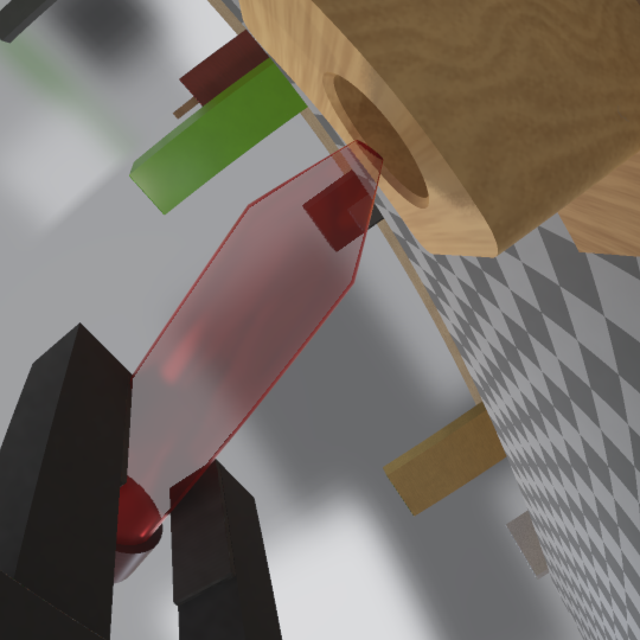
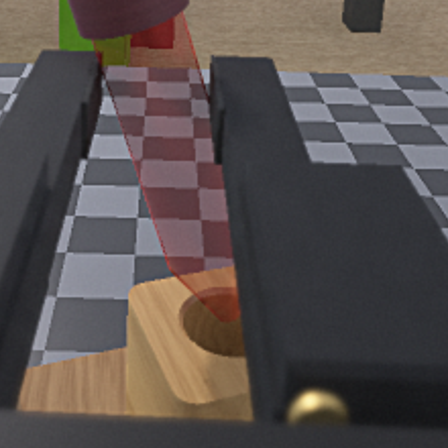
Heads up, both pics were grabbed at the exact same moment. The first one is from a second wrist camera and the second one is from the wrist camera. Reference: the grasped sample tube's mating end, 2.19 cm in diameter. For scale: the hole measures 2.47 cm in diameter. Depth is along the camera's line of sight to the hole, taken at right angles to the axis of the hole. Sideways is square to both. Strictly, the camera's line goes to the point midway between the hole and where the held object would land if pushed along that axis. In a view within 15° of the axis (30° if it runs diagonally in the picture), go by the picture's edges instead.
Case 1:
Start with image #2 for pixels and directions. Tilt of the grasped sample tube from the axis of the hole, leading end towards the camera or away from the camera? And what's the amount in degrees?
Away, 4°

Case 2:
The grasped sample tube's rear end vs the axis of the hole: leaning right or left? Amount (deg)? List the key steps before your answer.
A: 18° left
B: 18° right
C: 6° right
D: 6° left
Leading end at (229, 315)
50 mm back along its center line: (175, 147)
If it were straight, that would be at (240, 137)
The difference has a component of 63.9 px left
At about 4.18 px/mm, that's 63.9 / 4.18 = 15.3 mm
Its rear end leans asin(15.3 / 50) = 18° that way, so its leading end points right
Answer: A

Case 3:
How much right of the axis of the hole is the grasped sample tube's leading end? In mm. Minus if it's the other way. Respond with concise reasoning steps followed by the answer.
Leading end at (229, 315), hole at (230, 319)
Gap along the axis ≈ 1.9 mm
Pushed straight in, it lands at (228, 321)
Its miss has a component of 1.9 px left
Scale that way ≈ 3.89 px/mm
Offset = 1.9 / 3.89 = 0.5 mm
Answer: -0.5
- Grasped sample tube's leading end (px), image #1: (369, 149)
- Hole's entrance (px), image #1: (375, 140)
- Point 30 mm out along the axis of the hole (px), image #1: (232, 244)
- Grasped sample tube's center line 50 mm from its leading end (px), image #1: (201, 379)
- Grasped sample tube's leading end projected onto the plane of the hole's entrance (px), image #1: (378, 143)
